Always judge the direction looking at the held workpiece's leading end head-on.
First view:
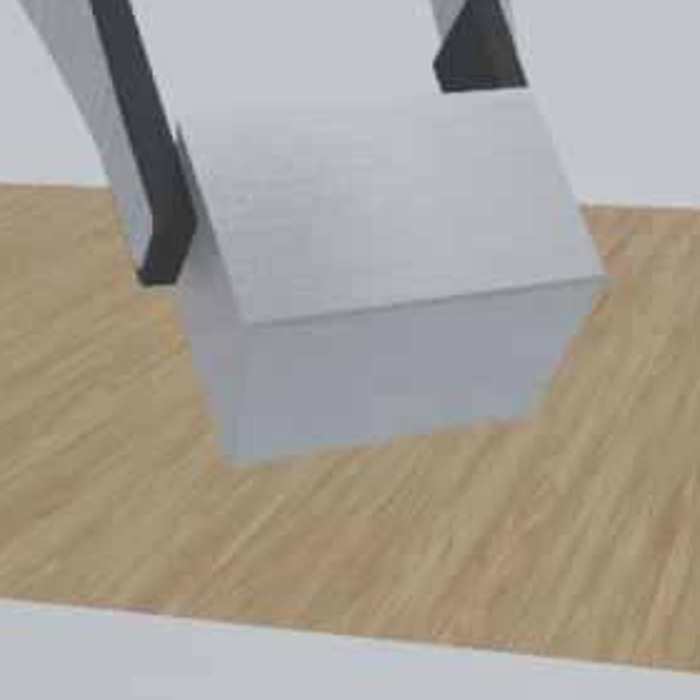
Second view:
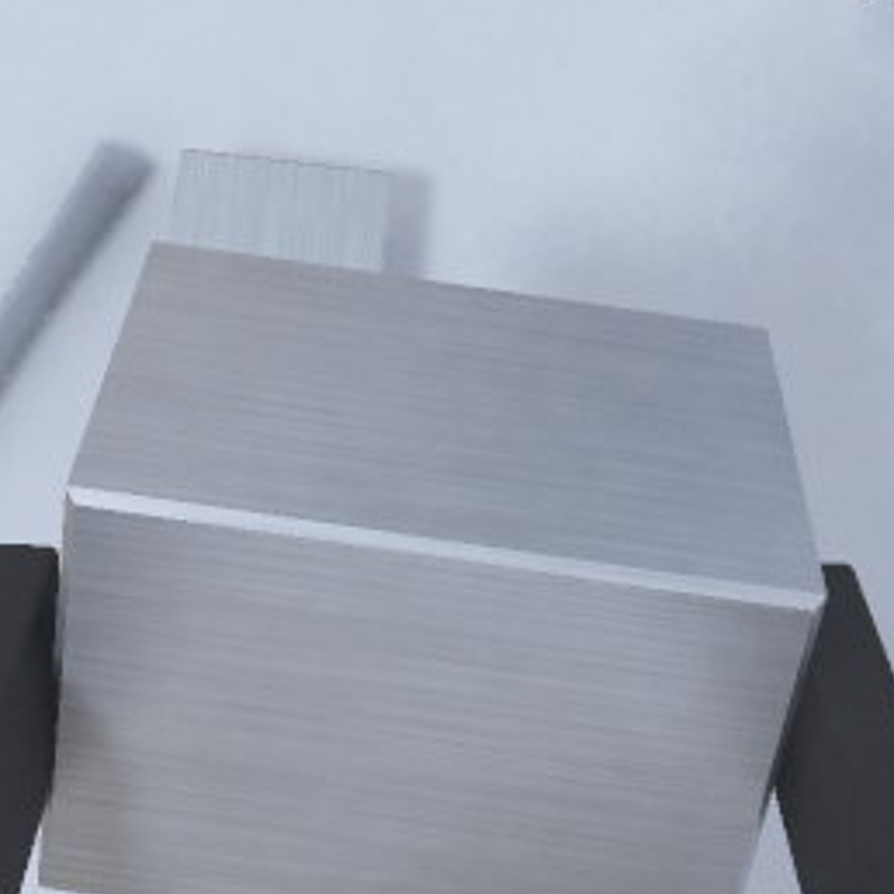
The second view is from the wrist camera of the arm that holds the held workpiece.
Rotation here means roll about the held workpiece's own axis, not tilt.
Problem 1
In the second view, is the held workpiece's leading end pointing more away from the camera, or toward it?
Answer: away
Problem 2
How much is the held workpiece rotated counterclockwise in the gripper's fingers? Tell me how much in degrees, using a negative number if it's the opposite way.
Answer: 7
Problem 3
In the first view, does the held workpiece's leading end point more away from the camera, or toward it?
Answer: toward
